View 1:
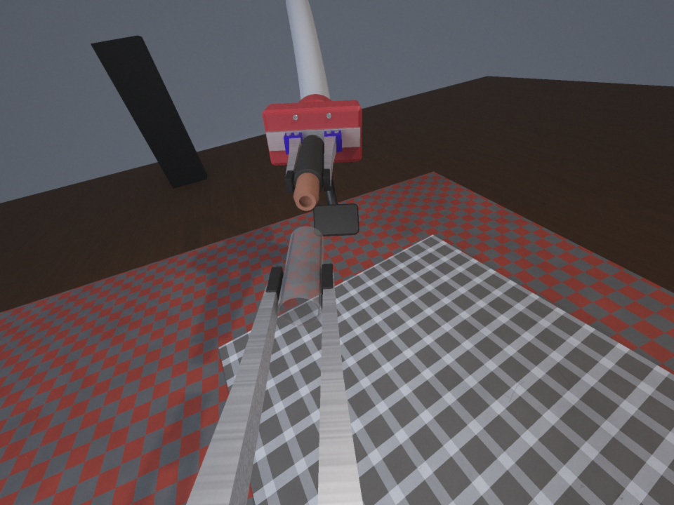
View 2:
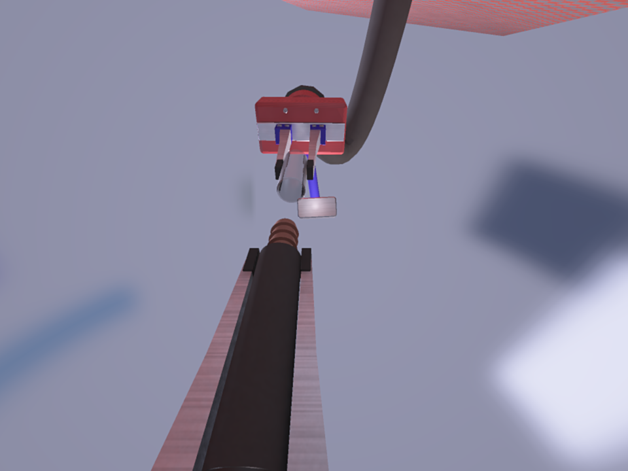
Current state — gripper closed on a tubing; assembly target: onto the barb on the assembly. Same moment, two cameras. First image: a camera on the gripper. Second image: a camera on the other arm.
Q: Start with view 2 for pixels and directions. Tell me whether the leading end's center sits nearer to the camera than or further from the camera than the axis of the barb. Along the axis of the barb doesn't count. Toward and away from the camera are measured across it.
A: nearer

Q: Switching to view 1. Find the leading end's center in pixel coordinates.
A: (307, 239)

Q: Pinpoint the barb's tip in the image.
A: (305, 201)

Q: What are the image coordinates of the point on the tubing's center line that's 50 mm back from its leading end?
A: (300, 304)

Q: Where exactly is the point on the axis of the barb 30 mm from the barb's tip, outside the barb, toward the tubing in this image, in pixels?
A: (302, 226)

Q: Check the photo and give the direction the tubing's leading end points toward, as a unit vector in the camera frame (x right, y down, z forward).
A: [-0.04, -0.60, 0.80]

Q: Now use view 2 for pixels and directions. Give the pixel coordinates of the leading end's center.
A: (291, 190)

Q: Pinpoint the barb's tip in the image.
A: (285, 227)

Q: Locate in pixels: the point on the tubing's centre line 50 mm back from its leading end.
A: (295, 162)

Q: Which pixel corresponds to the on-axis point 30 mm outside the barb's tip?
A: (289, 202)

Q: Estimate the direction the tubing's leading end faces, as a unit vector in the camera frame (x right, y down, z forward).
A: [0.00, 0.60, -0.80]

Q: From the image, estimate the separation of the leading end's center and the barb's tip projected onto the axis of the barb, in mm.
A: 29.0 mm

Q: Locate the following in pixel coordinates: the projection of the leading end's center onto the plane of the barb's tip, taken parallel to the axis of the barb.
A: (287, 213)

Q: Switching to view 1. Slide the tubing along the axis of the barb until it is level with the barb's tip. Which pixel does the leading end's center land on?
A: (309, 215)
